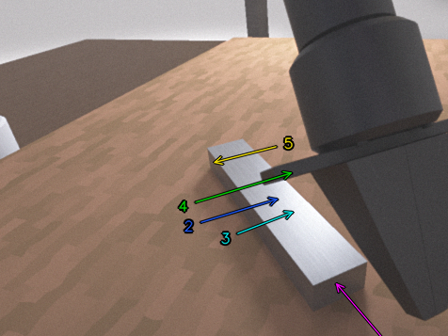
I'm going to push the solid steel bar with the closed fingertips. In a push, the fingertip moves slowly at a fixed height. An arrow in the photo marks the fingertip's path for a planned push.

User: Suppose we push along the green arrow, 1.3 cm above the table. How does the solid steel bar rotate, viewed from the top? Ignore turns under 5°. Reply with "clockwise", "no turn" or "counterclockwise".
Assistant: clockwise
